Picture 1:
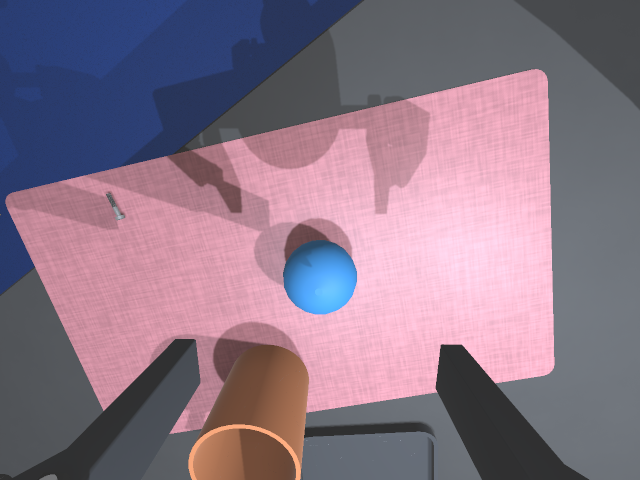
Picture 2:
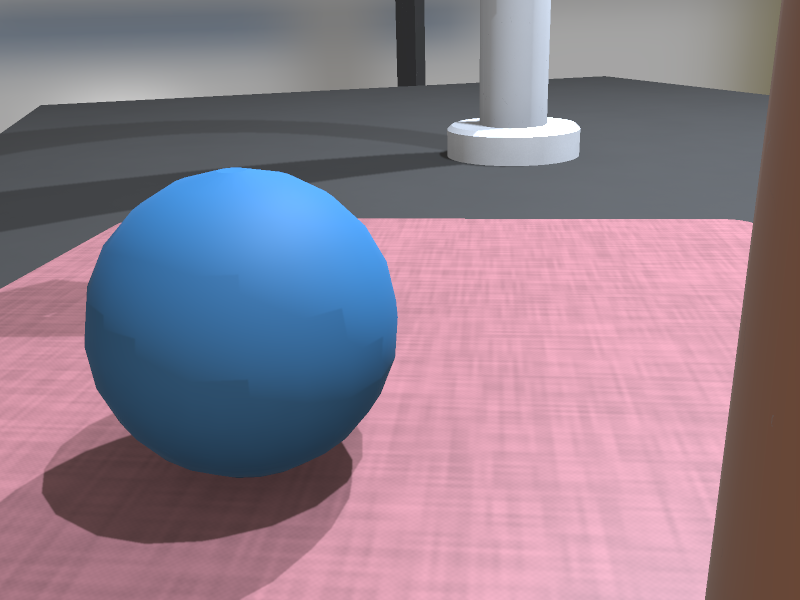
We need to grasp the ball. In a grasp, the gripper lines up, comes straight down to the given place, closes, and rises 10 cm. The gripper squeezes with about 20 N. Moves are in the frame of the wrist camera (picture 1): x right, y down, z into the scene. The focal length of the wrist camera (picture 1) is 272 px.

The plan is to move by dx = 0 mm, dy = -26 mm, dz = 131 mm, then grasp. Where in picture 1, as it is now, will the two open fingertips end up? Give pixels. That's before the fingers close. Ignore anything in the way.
[261, 270] and [376, 271]

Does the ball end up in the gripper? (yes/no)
yes
